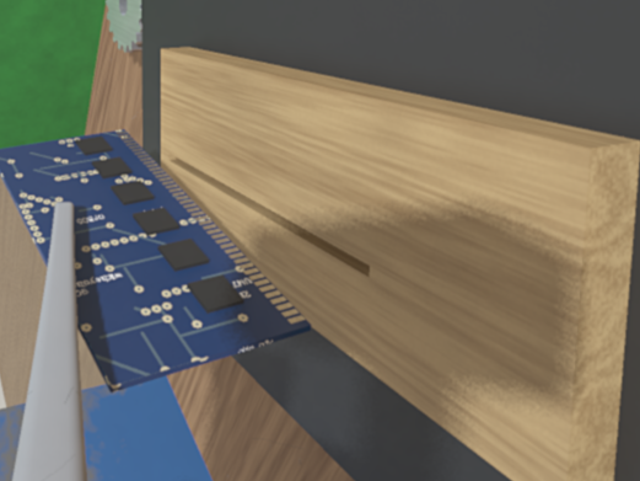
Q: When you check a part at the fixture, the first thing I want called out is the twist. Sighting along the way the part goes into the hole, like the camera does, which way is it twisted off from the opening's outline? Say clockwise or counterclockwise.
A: clockwise
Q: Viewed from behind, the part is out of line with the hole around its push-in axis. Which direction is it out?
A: Clockwise
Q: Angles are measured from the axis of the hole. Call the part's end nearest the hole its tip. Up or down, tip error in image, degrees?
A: Up 3.1°
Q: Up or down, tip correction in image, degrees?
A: Down 3.1°
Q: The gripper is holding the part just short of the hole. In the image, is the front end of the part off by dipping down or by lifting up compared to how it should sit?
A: up
